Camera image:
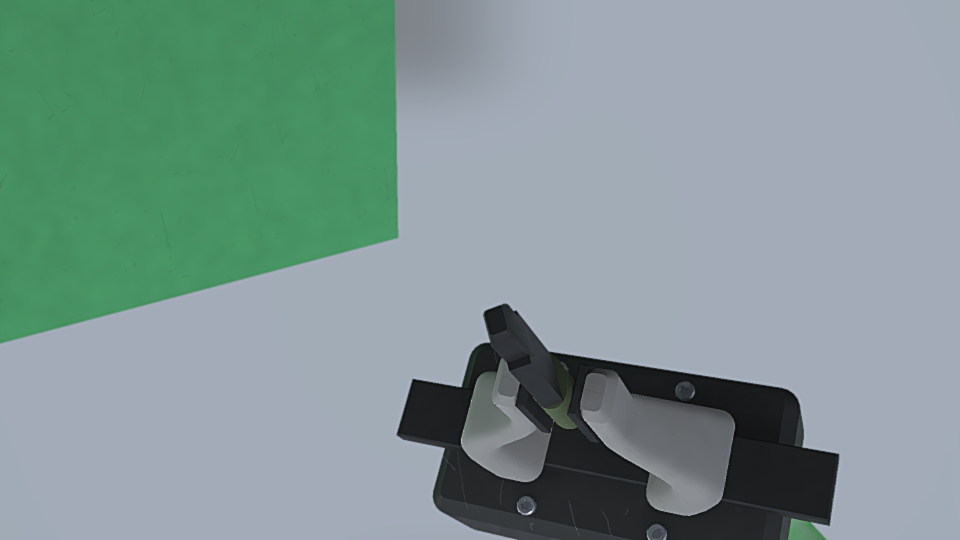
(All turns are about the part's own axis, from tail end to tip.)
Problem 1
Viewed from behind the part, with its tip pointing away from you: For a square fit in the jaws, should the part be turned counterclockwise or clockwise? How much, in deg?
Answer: Counterclockwise, 29 deg

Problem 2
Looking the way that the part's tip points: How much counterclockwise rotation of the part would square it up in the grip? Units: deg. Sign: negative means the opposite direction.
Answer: 29

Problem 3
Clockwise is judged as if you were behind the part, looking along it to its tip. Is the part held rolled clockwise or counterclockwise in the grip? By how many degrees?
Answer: Clockwise, 29 deg

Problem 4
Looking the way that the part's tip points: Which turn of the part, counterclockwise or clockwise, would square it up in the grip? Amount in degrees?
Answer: Counterclockwise, 29 deg

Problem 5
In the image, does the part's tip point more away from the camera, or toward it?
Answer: Toward
